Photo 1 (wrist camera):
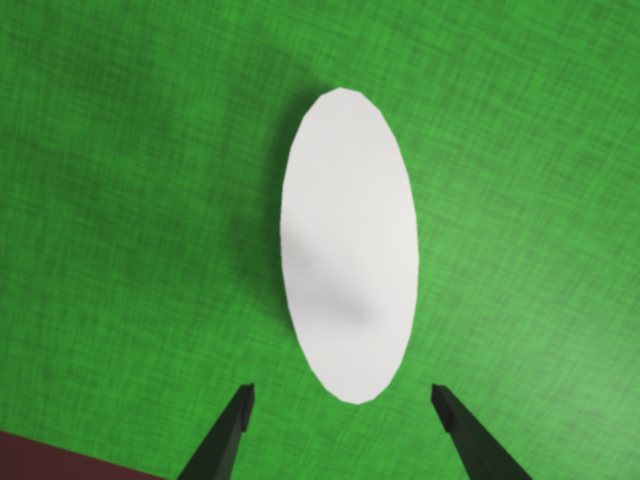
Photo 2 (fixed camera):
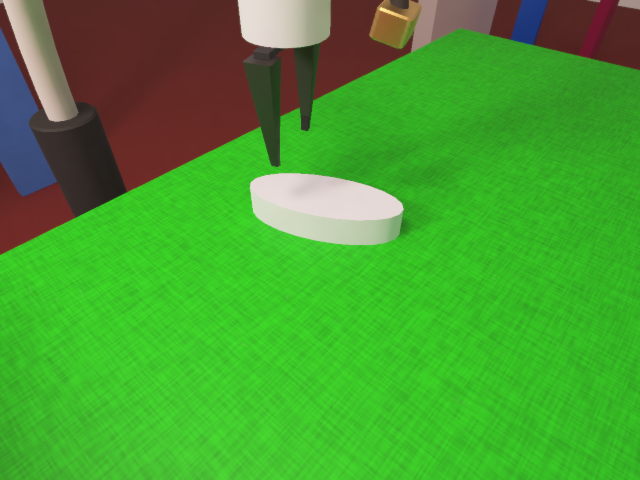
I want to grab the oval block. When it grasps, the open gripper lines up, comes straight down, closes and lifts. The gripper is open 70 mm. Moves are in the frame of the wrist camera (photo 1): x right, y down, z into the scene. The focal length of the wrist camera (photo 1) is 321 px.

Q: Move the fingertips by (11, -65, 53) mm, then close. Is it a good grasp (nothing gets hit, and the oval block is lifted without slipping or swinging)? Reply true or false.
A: false

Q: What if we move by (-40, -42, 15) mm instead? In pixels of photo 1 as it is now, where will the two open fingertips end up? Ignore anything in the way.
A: (171, 280) and (329, 280)

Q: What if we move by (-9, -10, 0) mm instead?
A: (232, 367) and (408, 367)

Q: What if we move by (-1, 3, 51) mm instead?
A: (271, 353) and (397, 354)

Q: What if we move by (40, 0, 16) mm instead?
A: (350, 374) and (507, 375)

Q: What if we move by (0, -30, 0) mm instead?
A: (254, 315) and (431, 315)

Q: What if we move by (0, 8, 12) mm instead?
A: (260, 396) and (421, 396)

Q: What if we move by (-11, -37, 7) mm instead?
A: (231, 293) and (398, 294)
